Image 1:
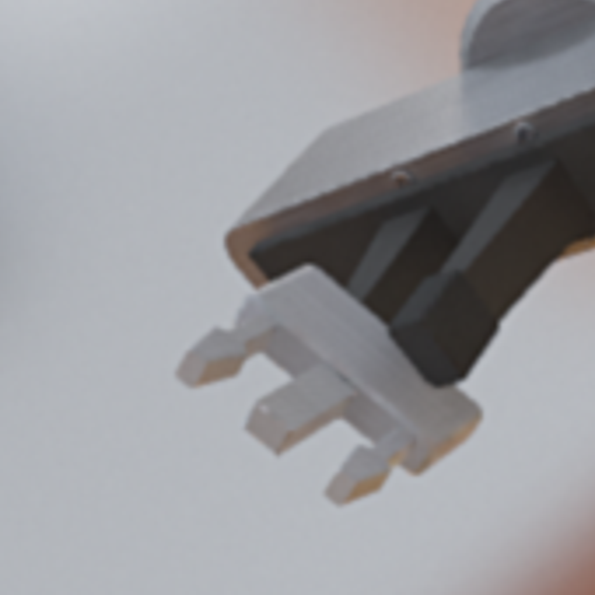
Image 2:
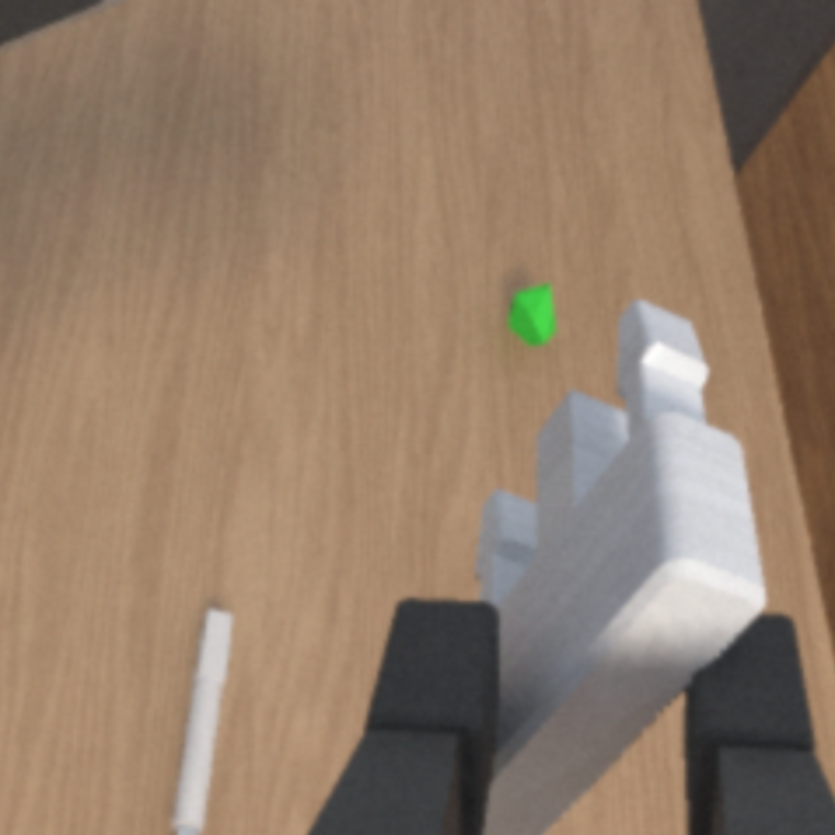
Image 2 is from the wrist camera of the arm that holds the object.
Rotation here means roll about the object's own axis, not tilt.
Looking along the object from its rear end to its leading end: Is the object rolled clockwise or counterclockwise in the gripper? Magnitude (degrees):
clockwise, 29°

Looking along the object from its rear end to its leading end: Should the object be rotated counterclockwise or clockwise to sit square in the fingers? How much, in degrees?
counterclockwise, 29°

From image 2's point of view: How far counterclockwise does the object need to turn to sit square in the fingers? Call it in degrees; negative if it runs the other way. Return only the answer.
29

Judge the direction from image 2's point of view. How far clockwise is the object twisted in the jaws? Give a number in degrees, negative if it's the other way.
29
